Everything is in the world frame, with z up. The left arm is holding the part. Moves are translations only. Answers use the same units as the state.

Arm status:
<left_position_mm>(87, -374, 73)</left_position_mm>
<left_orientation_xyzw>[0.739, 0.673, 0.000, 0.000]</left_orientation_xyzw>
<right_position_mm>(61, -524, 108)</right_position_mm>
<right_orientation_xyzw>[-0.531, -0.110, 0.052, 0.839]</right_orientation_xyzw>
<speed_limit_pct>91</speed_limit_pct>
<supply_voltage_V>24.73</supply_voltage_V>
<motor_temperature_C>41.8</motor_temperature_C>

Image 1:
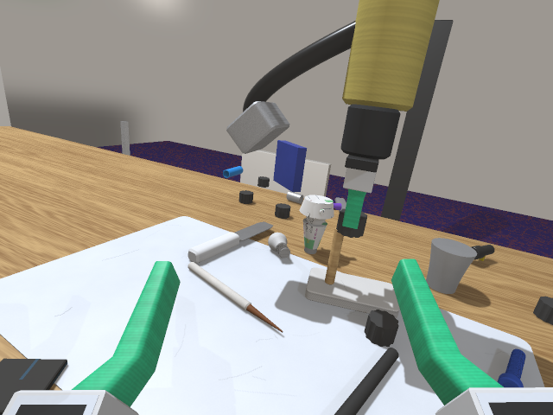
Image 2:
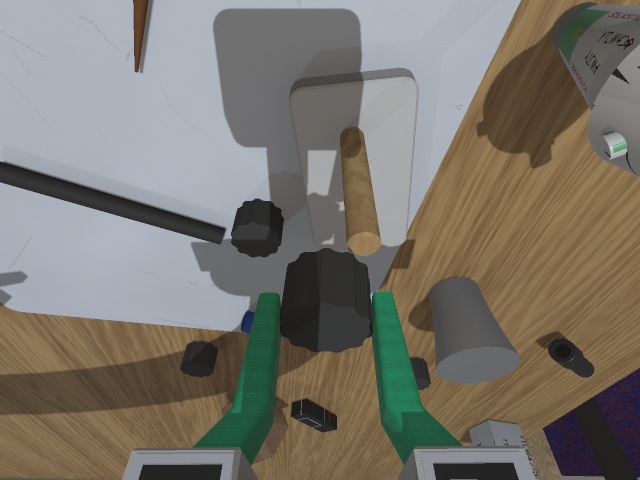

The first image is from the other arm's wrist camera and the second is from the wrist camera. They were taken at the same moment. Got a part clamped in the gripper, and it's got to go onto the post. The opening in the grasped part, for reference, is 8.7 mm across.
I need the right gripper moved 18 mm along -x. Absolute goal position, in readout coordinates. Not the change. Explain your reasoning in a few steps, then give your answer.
Now at (61, -524, 108)
Move by (-18, 0, 0)
x: 61 - 18 = 43
y: -524 + 0 = -524
z: 108 + 0 = 108
Answer: (43, -524, 108)
